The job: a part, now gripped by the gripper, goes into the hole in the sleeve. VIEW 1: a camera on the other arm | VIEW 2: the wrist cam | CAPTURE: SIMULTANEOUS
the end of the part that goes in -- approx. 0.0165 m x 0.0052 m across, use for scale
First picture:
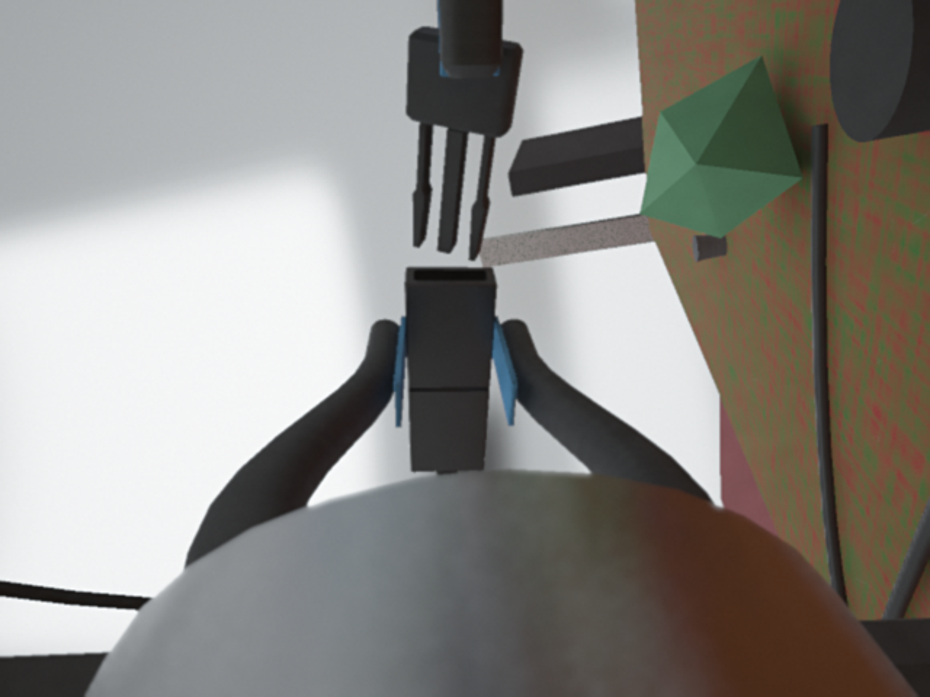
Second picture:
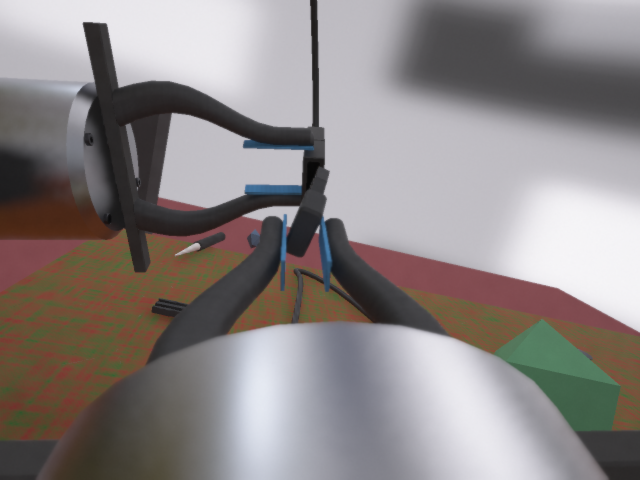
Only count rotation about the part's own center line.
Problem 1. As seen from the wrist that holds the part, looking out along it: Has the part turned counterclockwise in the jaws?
no
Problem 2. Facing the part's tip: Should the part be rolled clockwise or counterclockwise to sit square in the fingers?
clockwise
